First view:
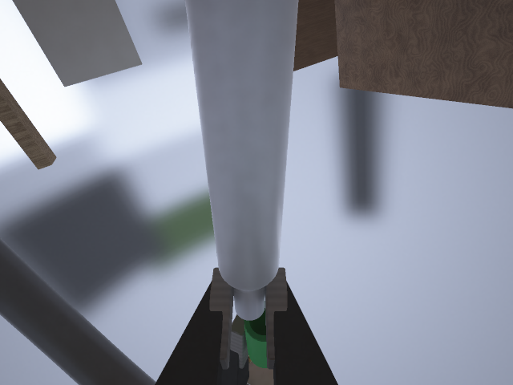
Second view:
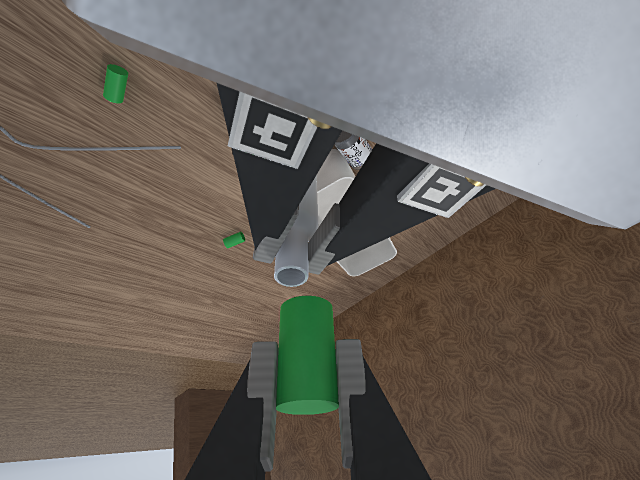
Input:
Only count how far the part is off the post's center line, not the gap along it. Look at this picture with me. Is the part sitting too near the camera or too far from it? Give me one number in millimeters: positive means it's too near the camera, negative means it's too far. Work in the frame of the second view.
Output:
-3 mm
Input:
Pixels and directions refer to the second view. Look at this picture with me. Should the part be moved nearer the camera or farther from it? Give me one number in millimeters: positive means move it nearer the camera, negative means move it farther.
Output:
+3 mm
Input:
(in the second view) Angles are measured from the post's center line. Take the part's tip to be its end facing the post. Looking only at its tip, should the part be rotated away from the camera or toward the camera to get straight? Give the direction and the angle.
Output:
Away from the camera, 5°
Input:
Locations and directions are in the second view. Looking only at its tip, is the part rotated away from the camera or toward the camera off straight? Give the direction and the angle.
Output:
Toward the camera, 5°
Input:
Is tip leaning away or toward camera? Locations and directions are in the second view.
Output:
toward
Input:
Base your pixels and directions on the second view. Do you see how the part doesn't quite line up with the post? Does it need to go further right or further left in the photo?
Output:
It needs to go further left.
